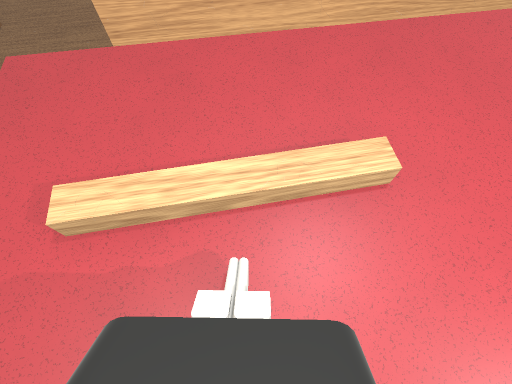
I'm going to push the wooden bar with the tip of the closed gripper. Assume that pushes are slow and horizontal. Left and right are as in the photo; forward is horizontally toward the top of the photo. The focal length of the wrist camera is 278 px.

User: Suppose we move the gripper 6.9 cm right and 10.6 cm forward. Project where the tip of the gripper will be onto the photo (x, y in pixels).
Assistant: (332, 133)

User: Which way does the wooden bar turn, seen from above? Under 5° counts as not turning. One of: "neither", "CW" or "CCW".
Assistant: CCW

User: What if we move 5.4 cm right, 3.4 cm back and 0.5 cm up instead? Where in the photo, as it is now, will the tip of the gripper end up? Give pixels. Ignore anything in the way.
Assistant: (340, 337)
